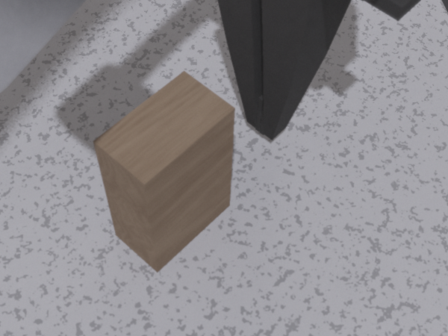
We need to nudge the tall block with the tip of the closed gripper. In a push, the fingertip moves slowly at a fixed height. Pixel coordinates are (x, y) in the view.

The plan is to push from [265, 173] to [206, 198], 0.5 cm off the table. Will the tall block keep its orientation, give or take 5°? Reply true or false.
true
